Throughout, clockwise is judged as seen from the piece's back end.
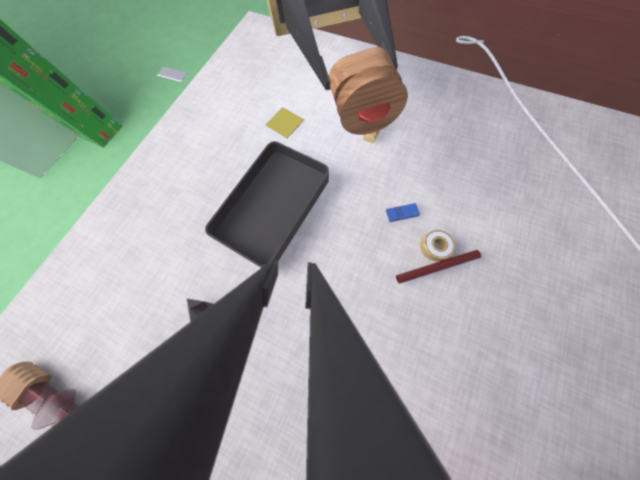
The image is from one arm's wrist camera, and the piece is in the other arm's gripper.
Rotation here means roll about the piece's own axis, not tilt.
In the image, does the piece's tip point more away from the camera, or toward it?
Toward
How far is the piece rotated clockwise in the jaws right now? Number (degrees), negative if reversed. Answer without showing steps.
5.7
